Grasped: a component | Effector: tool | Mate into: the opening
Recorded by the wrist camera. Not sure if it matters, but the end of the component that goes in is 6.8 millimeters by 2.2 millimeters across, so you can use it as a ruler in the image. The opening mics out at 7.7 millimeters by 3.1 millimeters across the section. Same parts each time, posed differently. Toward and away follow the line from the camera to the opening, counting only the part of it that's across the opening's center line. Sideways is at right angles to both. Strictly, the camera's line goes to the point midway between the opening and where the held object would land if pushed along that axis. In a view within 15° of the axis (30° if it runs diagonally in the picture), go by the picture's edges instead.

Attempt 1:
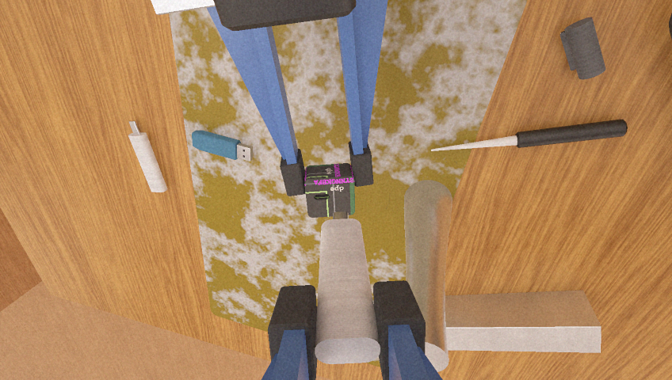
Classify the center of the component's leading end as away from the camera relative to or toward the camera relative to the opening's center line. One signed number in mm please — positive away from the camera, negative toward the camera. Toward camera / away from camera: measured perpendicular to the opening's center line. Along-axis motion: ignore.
-5.6
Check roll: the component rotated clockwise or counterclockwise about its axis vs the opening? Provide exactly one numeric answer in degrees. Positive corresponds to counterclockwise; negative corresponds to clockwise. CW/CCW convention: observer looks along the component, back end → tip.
0
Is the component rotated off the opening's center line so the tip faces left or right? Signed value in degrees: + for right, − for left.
2
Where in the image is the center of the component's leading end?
x=340, y=213
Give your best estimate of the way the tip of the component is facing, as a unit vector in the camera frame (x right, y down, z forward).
[-0.01, -0.42, 0.91]

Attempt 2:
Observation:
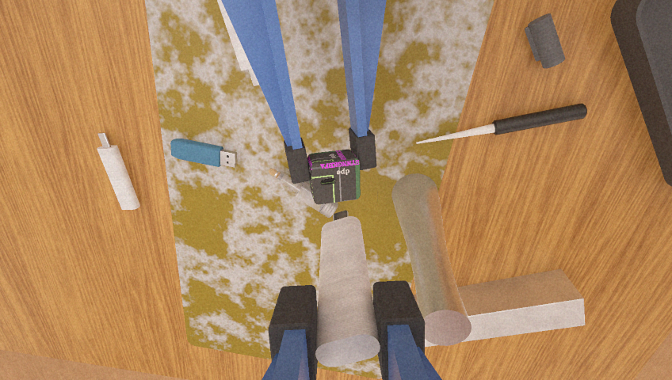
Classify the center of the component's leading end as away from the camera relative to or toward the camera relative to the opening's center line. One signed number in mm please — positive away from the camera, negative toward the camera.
3.0
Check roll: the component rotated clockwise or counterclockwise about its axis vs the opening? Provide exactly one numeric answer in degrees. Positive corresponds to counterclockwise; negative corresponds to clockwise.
16
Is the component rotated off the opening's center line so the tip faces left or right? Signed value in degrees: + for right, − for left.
10
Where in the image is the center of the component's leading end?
x=340, y=213
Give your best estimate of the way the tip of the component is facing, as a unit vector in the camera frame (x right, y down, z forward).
[-0.01, -0.42, 0.91]

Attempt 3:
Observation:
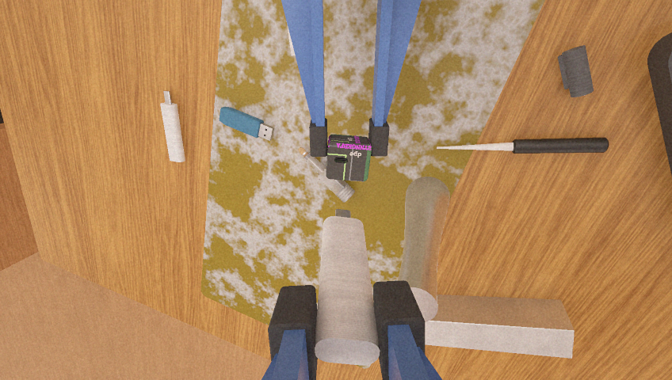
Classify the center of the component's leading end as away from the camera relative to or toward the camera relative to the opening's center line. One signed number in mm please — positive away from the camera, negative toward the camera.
3.9
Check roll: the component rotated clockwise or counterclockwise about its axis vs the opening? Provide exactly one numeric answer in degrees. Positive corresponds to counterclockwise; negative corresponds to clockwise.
-3
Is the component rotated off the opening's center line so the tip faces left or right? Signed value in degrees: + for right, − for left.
1
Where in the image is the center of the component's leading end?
x=342, y=211
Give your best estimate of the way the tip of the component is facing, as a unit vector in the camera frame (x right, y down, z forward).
[0.00, -0.44, 0.90]

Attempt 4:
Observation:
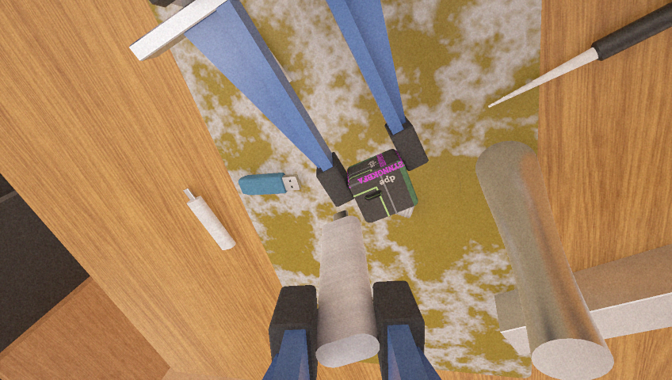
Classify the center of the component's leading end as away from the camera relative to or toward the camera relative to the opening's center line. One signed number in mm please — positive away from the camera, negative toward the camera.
5.5
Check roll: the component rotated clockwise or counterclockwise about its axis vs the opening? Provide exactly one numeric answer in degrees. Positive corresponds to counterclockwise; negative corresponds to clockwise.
-2
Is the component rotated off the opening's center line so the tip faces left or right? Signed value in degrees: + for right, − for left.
0
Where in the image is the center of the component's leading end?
x=340, y=213
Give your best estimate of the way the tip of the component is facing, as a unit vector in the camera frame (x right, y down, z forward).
[-0.01, -0.42, 0.91]

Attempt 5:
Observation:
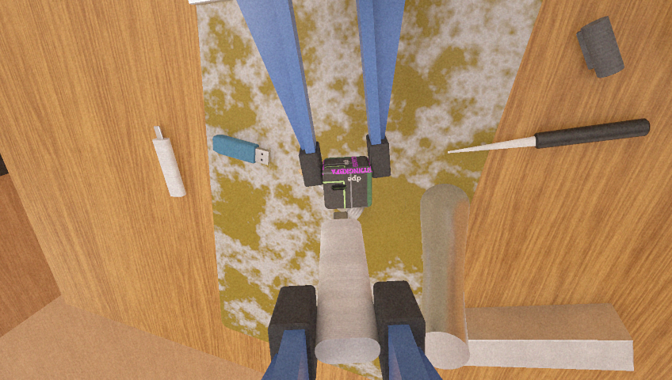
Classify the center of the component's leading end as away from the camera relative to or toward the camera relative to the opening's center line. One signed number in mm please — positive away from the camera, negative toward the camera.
0.0
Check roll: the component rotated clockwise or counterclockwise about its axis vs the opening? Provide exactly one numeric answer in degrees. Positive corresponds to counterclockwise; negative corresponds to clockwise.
0
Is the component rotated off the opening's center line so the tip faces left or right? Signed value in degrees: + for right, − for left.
0
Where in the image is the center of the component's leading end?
x=340, y=213
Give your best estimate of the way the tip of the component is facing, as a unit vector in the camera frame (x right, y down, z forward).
[-0.01, -0.42, 0.91]

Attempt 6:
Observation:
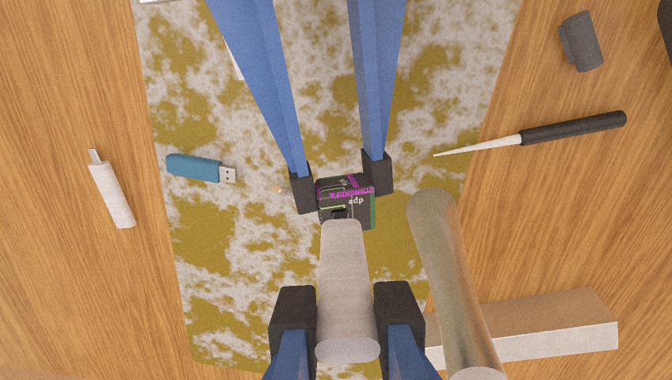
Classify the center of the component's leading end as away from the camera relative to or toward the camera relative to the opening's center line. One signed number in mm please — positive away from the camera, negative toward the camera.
-1.2
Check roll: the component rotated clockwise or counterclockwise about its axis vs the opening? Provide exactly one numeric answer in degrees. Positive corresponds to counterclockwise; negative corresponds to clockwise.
-1
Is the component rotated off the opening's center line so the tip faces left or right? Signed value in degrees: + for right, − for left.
9
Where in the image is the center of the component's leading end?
x=340, y=213
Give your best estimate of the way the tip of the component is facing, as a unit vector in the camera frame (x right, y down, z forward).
[-0.01, -0.42, 0.91]

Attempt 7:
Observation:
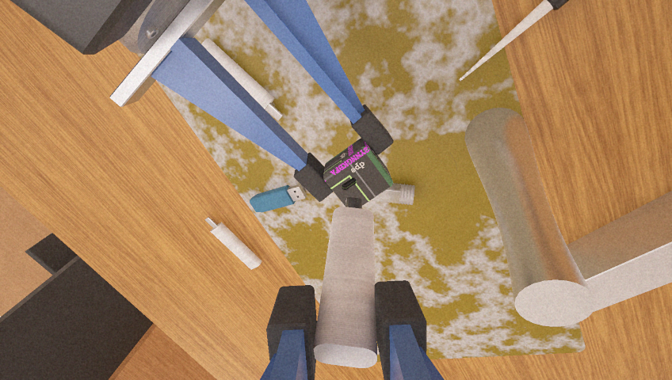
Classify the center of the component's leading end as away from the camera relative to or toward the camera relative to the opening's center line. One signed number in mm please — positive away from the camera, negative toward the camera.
2.4
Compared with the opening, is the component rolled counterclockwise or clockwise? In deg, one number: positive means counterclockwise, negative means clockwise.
-42
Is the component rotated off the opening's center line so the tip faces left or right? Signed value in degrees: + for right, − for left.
5
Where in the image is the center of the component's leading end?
x=354, y=199
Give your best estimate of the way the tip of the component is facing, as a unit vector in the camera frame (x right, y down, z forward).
[0.08, -0.54, 0.84]

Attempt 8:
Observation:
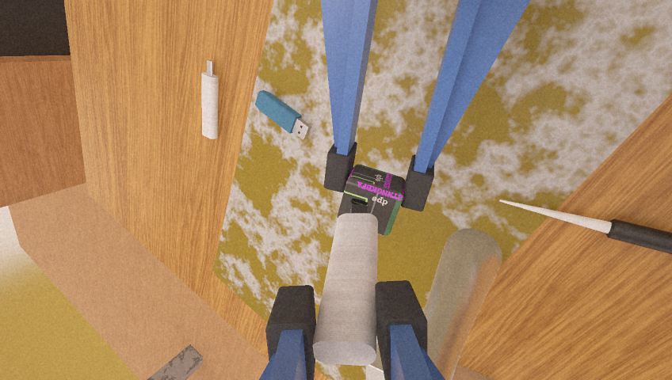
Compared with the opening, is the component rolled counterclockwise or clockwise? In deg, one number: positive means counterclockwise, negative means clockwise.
17
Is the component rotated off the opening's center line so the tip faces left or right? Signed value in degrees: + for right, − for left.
-7
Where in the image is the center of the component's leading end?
x=359, y=206
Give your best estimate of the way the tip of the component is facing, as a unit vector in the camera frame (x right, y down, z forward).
[0.12, -0.48, 0.87]
